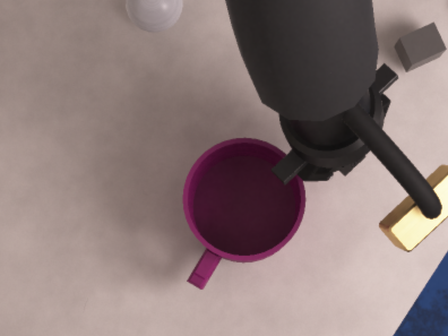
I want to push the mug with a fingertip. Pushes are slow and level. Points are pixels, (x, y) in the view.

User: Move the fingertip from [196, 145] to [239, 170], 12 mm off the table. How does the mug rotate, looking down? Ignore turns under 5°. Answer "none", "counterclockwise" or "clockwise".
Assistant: clockwise
